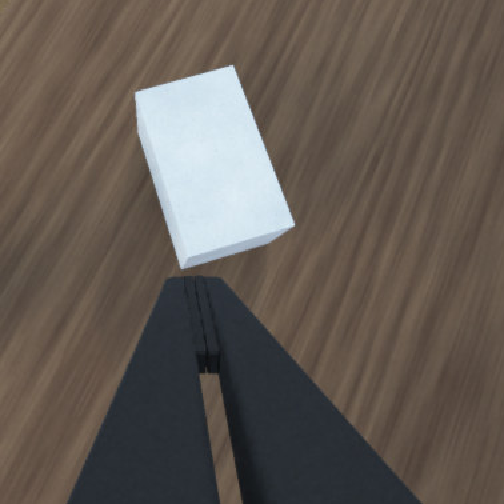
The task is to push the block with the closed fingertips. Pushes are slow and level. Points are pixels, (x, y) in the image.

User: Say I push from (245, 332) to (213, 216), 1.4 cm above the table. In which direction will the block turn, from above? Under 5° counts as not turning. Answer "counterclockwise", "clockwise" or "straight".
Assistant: straight
